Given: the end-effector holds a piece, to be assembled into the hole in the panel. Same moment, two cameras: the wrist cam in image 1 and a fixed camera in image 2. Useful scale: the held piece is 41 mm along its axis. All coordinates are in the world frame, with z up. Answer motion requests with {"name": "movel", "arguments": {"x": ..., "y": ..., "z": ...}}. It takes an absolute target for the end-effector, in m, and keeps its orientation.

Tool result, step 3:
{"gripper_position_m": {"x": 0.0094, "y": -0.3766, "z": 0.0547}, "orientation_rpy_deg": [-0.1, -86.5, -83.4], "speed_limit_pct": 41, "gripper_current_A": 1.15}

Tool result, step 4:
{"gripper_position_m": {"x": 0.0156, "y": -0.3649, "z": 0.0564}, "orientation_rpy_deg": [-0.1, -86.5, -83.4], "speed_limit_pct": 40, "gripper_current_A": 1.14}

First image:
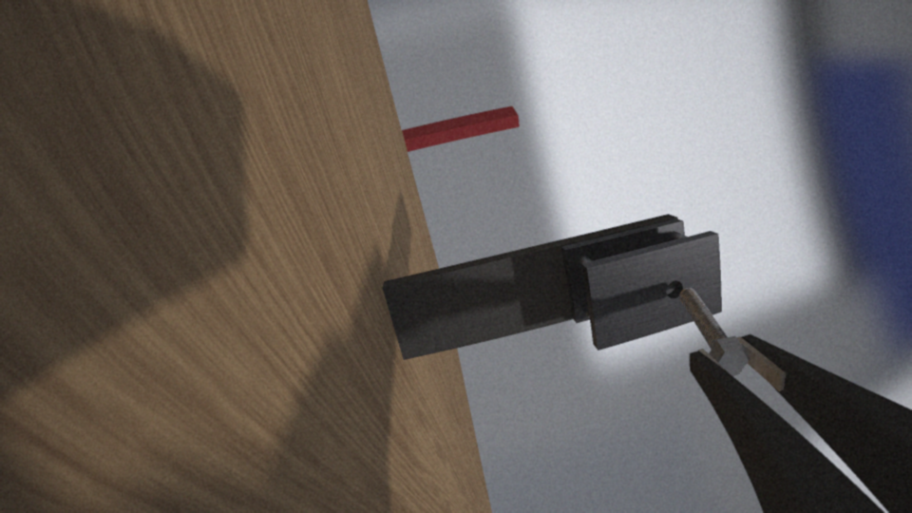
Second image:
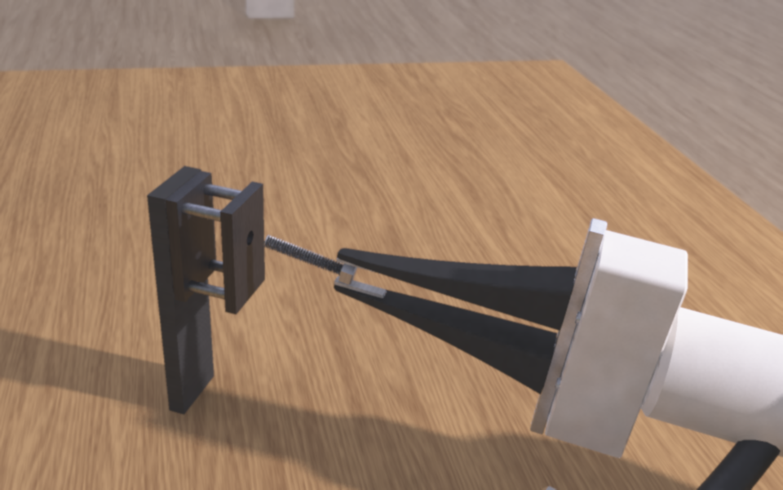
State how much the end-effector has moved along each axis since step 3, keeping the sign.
{"x": 0.0062, "y": 0.0117, "z": 0.0017}

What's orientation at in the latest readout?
[-0.1, -86.5, -83.4]

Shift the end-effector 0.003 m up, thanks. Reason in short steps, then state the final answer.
Now at {"x": 0.0156, "y": -0.3649, "z": 0.0564}
Move by {"x": 0.0000, "y": 0.0000, "z": 0.0030}
x: 0.0156 + 0.0000 = 0.0156
y: -0.3649 + 0.0000 = -0.3649
z: 0.0564 + 0.0030 = 0.0594
So: {"name": "movel", "arguments": {"x": 0.0156, "y": -0.3649, "z": 0.0594}}
